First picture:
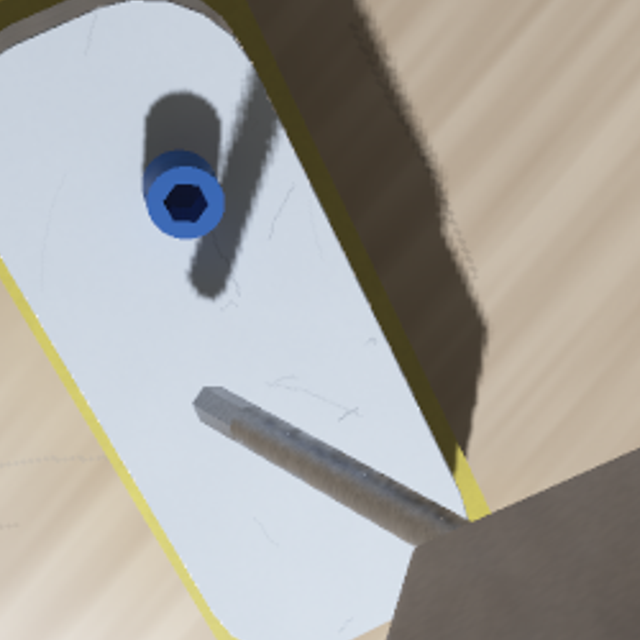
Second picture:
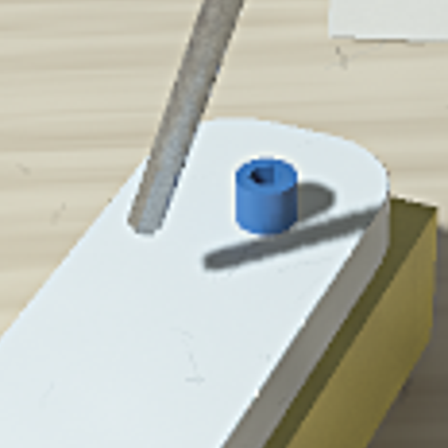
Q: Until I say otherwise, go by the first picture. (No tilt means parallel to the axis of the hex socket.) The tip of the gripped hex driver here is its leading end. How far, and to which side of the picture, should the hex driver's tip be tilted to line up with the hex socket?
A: 18° to the right

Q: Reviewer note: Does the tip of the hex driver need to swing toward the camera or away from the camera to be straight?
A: The tip needs to swing 4° toward the camera.

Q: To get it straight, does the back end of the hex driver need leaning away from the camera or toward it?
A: Away from the camera

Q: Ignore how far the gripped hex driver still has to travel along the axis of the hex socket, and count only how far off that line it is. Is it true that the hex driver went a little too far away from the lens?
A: Yes

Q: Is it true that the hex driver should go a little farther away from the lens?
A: No

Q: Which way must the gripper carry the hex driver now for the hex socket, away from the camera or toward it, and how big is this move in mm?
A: Toward the camera, 19.7 mm.
